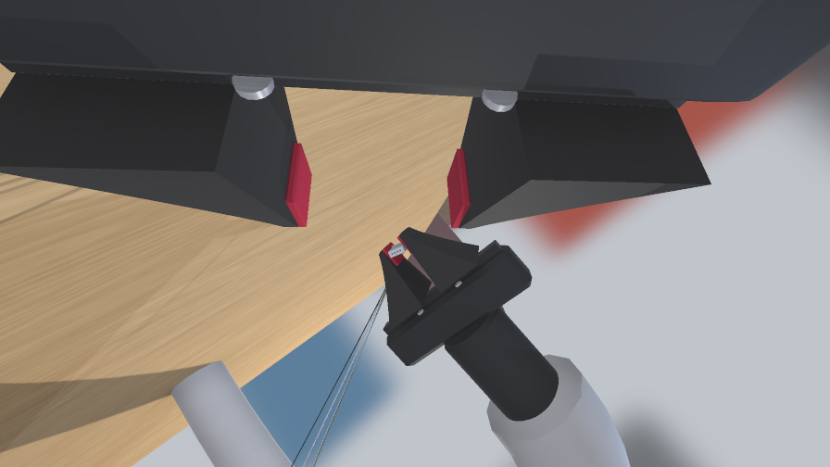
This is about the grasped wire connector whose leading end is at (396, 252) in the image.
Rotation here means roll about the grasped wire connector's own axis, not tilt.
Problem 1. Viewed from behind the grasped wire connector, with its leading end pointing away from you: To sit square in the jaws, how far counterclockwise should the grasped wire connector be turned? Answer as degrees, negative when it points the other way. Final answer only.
-16
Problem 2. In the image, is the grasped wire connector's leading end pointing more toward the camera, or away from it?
Toward
